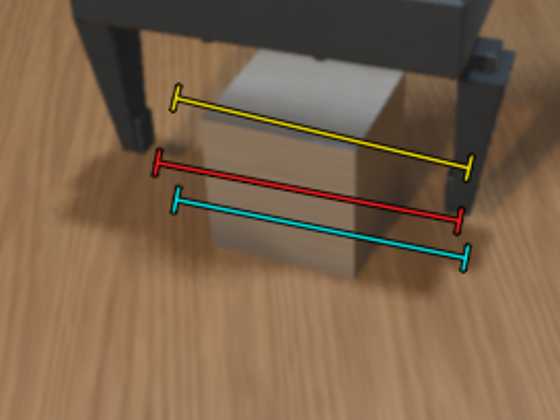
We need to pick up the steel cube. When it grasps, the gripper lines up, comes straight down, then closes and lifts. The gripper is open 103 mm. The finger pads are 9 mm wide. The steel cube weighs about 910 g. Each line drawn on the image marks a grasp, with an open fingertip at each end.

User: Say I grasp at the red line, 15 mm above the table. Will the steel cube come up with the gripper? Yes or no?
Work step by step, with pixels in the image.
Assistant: Open fingertips: (157, 162) and (459, 220)
Way in: clear.
The fingers overlap it by 34 mm from their tips.
Width at the pads: 48 mm
Once gripped, the pads press on it head-on.
Weight: about 910 g
Center of mass: (308, 157), 6 mm horizontally from the middle of where it's gripped
The pads can hold that.
Answer: Yes
